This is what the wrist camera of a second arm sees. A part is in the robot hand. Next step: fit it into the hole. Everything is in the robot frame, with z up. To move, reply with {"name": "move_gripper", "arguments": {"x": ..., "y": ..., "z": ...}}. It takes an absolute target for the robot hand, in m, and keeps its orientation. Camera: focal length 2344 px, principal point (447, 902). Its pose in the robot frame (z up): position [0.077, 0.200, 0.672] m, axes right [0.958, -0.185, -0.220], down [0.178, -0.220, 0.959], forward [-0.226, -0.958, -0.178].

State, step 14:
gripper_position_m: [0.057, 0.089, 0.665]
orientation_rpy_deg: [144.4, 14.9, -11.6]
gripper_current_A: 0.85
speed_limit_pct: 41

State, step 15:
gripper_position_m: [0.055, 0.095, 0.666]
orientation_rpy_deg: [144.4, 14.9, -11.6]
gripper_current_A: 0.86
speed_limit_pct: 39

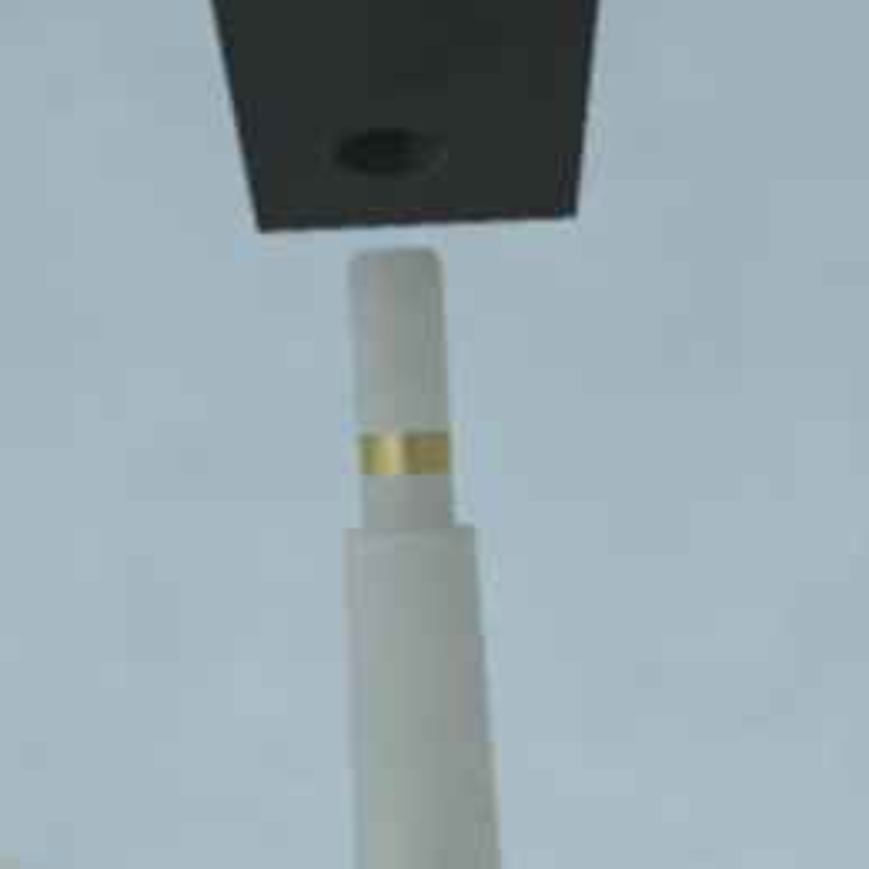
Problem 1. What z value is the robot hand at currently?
0.666
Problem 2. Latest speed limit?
39%
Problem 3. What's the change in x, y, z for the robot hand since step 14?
[-0.002, 0.006, 0.001]
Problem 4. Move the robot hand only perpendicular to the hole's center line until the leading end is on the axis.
{"name": "move_gripper", "arguments": {"x": 0.054, "y": 0.092, "z": 0.666}}
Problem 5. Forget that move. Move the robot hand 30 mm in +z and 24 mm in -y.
{"name": "move_gripper", "arguments": {"x": 0.055, "y": 0.071, "z": 0.696}}
